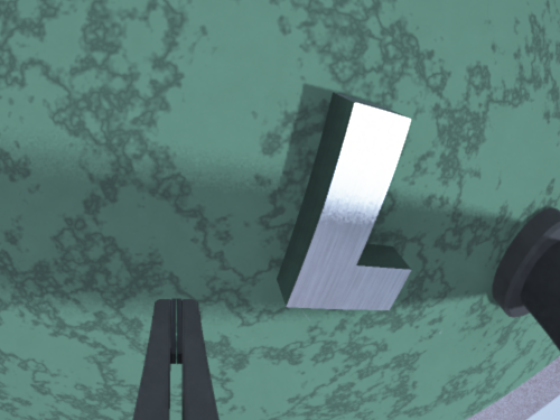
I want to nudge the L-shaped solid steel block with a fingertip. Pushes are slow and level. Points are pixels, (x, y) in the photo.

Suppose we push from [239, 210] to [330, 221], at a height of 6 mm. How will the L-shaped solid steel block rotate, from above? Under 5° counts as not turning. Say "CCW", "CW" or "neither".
neither
